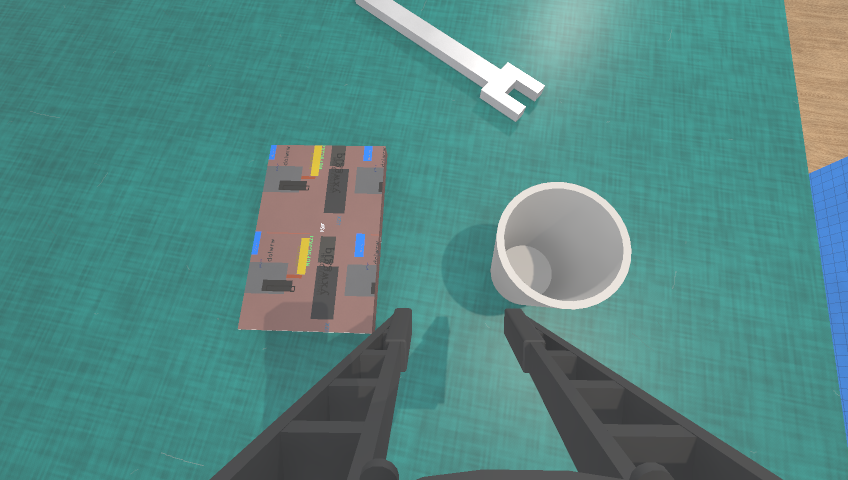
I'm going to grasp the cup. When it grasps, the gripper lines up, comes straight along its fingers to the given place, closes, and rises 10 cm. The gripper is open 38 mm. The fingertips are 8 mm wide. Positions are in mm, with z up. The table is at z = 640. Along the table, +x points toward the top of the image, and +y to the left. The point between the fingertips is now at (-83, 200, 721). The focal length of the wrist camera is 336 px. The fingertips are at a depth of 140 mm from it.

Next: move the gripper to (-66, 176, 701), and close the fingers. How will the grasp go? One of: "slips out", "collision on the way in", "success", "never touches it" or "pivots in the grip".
collision on the way in
